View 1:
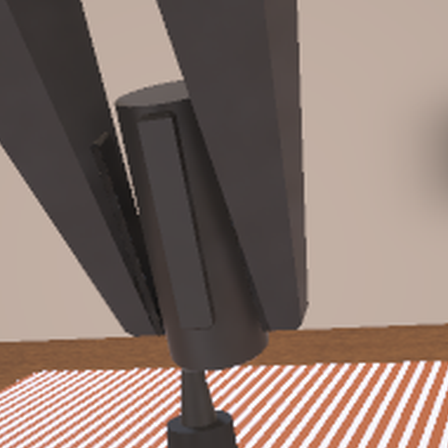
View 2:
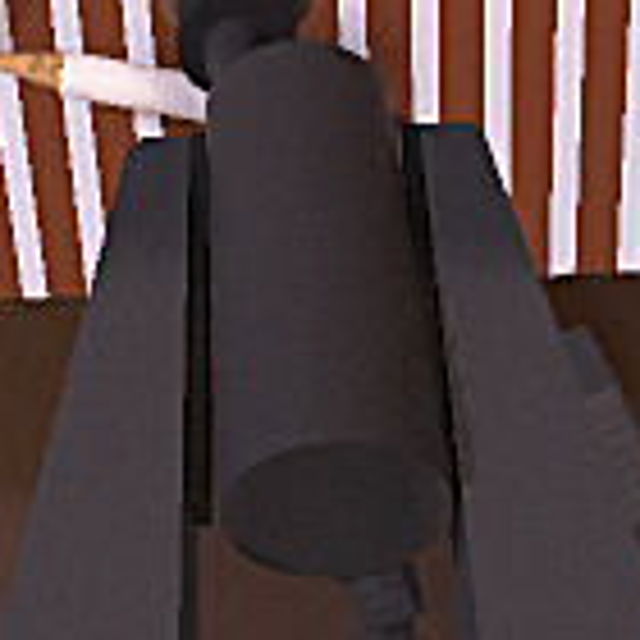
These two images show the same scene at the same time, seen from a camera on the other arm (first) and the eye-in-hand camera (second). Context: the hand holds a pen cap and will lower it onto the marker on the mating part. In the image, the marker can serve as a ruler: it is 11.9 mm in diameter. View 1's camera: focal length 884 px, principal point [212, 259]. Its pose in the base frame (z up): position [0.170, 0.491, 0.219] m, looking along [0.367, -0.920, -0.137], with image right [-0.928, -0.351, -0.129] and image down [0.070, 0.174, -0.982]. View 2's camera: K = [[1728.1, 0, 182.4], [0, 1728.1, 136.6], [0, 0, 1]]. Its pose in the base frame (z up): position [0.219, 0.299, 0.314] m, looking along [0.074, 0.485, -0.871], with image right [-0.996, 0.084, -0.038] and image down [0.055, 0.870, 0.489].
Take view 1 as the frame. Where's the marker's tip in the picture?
[191, 367]
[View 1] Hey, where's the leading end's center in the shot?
[219, 347]
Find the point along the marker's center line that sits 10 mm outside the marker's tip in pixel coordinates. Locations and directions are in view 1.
[183, 305]
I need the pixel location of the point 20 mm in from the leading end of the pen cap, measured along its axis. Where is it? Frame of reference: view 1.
[196, 227]
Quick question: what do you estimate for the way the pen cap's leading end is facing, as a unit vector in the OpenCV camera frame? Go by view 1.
[0.18, 0.92, 0.36]
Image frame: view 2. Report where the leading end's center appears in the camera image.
[297, 109]
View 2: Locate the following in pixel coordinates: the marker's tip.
[235, 93]
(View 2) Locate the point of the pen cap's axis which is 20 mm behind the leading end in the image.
[314, 287]
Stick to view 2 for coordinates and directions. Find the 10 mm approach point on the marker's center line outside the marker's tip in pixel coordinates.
[233, 152]
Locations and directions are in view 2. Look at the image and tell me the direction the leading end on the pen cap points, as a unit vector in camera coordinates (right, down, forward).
[-0.01, -0.68, 0.74]
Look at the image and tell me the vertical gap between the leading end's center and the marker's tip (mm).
3.2
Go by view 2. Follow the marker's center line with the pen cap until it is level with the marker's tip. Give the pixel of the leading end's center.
[296, 91]
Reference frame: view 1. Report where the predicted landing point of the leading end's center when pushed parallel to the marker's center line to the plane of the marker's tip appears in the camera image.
[222, 367]
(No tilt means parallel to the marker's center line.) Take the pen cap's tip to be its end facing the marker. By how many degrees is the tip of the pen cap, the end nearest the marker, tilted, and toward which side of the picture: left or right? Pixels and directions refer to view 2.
3° to the left
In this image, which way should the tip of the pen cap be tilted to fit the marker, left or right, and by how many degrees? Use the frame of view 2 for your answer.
Right, 3 degrees
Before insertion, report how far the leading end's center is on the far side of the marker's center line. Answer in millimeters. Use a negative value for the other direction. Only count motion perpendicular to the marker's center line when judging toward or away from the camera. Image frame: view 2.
-0.1
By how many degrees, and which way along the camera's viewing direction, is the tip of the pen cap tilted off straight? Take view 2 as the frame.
13° toward the camera
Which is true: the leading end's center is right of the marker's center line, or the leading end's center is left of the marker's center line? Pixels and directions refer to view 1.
Right
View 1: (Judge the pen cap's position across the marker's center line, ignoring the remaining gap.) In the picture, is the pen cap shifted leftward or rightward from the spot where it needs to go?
It's shifted rightward.
